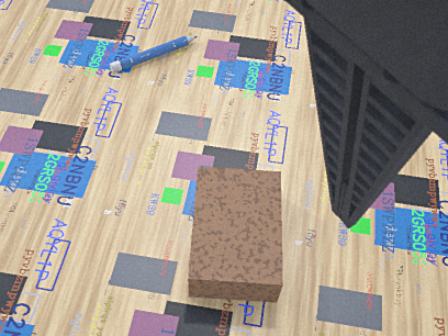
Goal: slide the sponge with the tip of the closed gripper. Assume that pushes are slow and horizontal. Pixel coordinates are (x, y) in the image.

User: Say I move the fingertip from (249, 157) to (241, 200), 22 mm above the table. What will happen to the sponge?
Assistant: It slides along with almost no turn.
